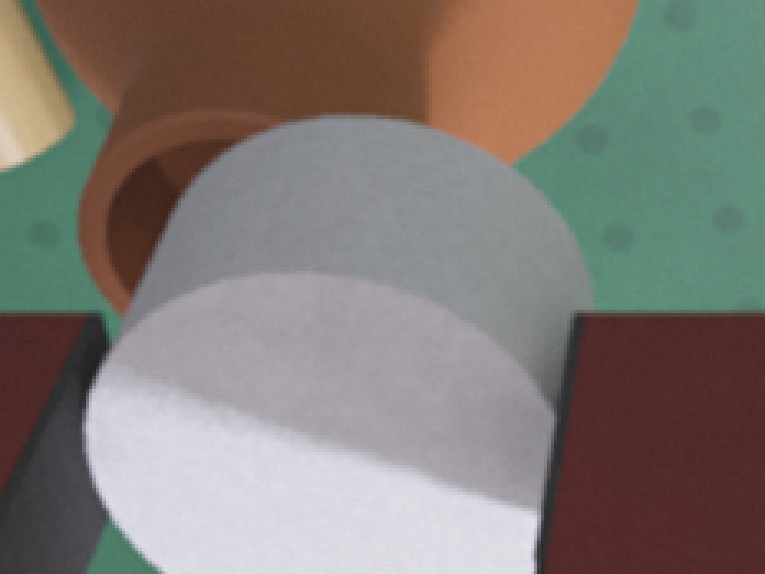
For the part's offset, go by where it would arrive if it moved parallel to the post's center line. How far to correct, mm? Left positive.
9.0 mm
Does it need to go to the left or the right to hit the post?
left
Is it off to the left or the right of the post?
right
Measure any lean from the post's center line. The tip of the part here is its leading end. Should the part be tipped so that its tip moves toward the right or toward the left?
Its tip should move toward the left.
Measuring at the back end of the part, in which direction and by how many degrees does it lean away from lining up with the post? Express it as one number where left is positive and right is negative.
+3°
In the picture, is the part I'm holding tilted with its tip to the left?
No
